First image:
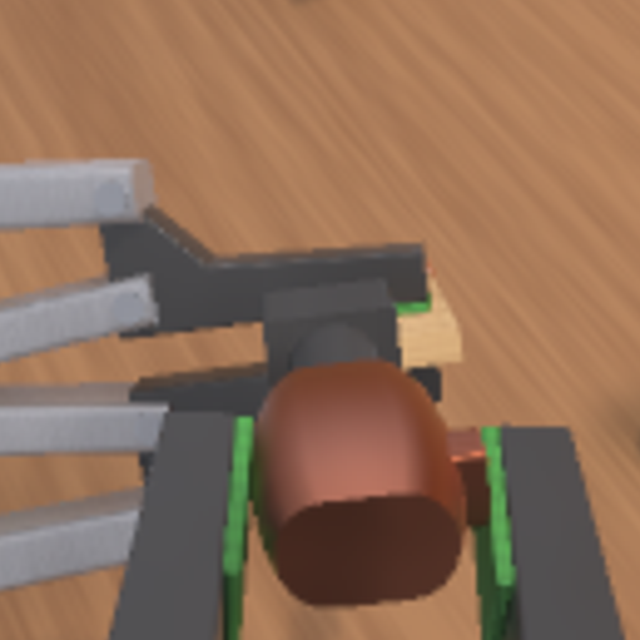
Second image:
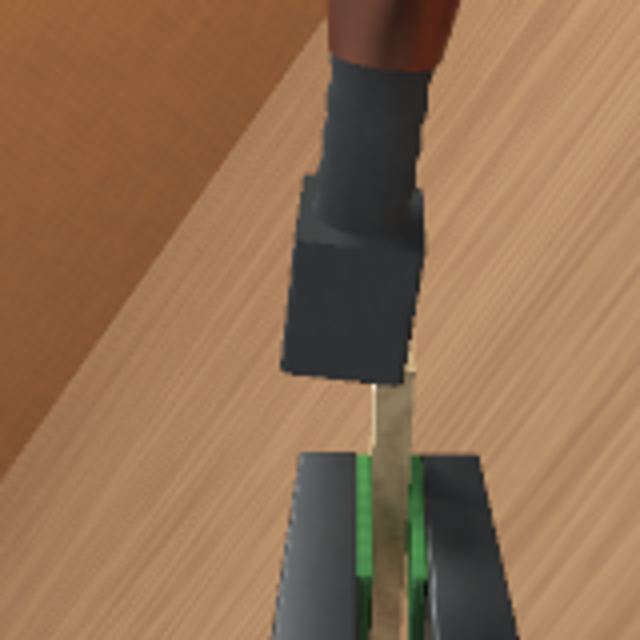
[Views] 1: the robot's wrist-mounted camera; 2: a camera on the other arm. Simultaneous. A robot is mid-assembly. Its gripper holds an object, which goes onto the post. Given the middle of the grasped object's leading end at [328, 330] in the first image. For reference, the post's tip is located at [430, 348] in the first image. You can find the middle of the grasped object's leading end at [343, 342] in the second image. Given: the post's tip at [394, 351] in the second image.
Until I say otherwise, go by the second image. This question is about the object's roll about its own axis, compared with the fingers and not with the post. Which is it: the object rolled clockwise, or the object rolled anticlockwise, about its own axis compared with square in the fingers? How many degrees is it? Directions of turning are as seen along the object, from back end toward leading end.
Anticlockwise, 9°
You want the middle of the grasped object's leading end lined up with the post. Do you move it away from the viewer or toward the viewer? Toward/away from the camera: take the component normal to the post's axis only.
Away
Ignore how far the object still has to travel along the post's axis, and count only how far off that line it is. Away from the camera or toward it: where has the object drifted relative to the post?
Toward it
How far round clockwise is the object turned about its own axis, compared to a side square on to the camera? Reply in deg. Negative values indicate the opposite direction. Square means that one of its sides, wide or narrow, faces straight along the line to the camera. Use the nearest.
-2
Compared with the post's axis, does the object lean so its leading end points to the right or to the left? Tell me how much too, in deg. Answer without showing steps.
Left, 6°
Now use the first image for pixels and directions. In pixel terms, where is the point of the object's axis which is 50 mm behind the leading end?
[354, 478]
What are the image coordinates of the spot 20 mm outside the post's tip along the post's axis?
[442, 381]
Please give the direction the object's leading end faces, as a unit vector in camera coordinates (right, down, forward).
[0.00, -0.31, 0.95]
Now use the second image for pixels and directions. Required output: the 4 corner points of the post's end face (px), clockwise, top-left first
[374, 332], [412, 333], [415, 371], [375, 370]
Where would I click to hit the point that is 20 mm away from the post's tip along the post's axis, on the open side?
[402, 179]
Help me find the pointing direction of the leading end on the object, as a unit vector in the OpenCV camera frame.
[-0.11, 0.83, 0.55]
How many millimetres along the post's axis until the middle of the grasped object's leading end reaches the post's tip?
8 mm
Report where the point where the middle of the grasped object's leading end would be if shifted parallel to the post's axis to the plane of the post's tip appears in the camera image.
[342, 413]
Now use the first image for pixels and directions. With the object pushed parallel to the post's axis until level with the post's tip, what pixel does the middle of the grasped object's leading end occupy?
[328, 319]
